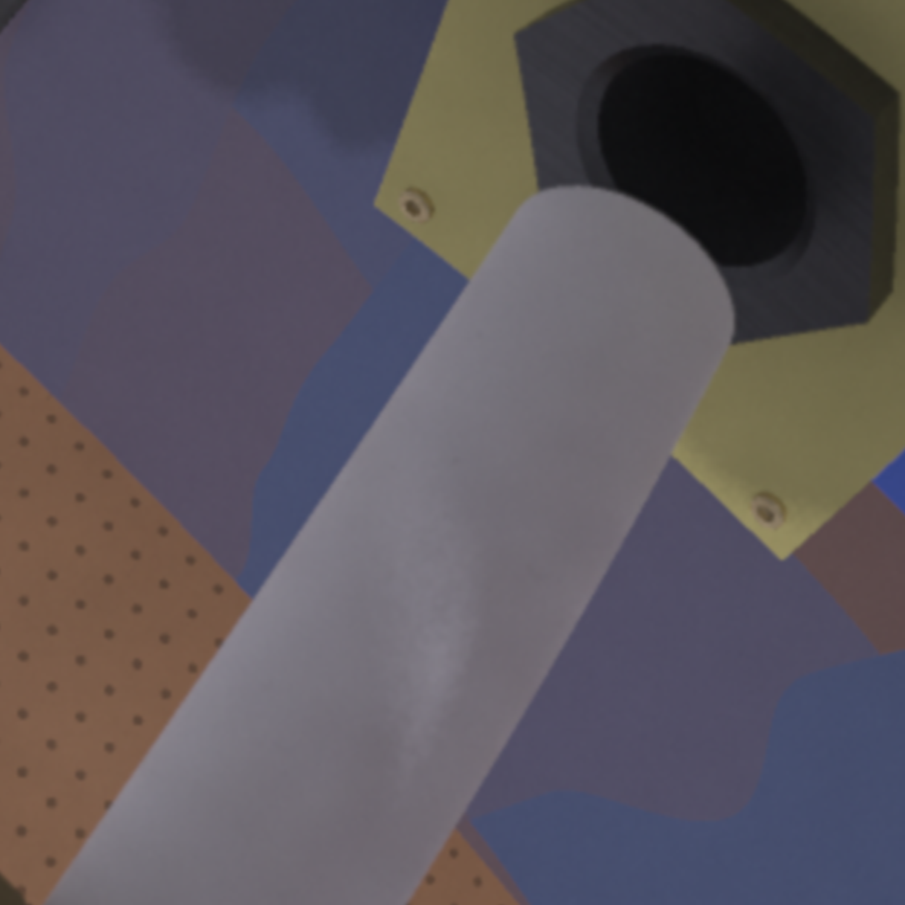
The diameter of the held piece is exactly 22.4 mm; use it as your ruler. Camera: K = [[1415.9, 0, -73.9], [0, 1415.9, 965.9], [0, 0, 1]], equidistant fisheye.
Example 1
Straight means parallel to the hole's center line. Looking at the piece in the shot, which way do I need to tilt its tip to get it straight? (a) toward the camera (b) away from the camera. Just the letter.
b

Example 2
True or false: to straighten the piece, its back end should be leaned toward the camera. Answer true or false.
true

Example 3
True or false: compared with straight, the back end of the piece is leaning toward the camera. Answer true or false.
false

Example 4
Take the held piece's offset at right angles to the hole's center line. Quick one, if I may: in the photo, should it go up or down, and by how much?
Up, 3 mm

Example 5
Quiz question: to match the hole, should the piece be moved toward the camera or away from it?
Toward it

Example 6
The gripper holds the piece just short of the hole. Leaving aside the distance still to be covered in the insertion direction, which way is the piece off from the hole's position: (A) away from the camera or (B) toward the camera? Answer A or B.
A

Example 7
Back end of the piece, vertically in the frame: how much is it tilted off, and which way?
11°, down

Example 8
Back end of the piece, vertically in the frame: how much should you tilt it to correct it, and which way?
11°, up
